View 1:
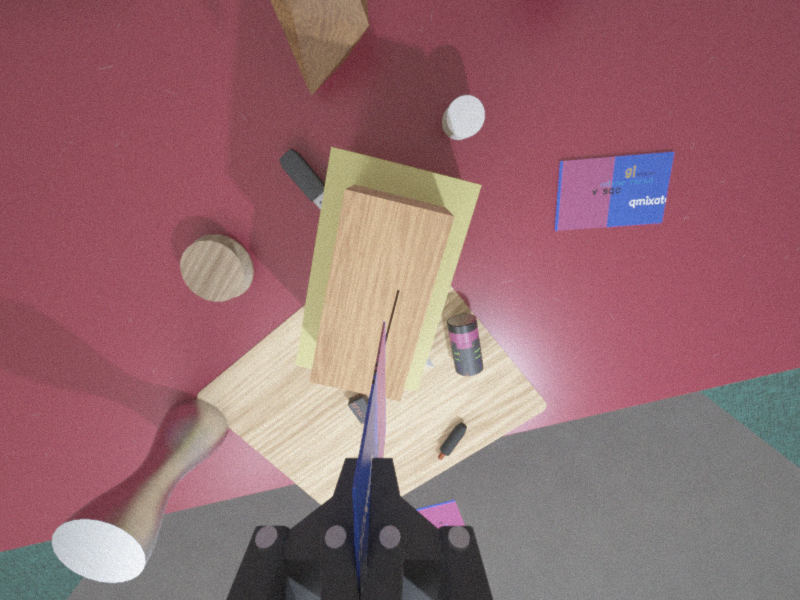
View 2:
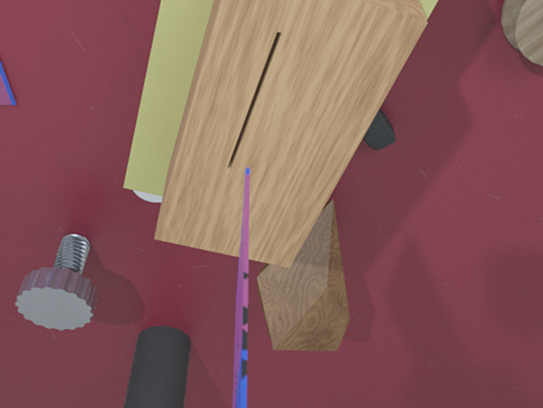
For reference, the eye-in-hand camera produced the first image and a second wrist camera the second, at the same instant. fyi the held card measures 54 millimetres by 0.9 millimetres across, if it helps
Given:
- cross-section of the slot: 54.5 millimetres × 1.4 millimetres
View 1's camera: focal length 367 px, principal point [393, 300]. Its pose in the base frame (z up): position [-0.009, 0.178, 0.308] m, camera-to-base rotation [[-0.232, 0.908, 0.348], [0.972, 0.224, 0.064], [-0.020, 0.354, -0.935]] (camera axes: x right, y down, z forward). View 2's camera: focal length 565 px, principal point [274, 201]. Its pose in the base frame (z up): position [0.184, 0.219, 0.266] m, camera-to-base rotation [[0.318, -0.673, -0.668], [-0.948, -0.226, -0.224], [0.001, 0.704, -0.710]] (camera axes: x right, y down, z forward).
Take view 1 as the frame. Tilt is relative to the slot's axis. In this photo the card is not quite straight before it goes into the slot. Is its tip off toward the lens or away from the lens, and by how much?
Away from the lens, 2.4°
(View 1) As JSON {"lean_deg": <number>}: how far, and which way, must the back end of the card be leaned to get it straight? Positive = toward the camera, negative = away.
{"lean_deg": -2.4}
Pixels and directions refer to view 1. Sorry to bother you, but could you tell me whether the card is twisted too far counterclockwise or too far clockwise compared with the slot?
Counterclockwise
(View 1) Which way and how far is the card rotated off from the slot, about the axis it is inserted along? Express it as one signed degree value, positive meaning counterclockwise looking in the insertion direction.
+13.4°
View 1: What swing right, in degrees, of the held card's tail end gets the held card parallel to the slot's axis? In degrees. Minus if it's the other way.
+1.5
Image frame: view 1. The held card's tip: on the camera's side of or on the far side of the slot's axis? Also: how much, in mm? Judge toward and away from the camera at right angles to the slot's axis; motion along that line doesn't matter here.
4 mm to the camera's side
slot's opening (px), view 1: [387, 333]
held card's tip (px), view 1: [384, 379]
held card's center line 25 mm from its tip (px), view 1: [380, 414]
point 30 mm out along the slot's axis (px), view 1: [385, 360]
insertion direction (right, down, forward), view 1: [0.02, -0.35, 0.94]
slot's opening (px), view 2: [251, 107]
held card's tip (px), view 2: [241, 243]
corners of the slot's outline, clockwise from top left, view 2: [276, 34], [280, 35], [231, 167], [227, 166]
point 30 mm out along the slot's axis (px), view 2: [248, 170]
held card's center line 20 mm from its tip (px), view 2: [240, 311]
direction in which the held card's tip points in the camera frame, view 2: [-0.02, -0.74, 0.68]
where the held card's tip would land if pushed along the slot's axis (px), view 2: [248, 117]
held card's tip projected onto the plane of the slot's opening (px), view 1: [388, 327]
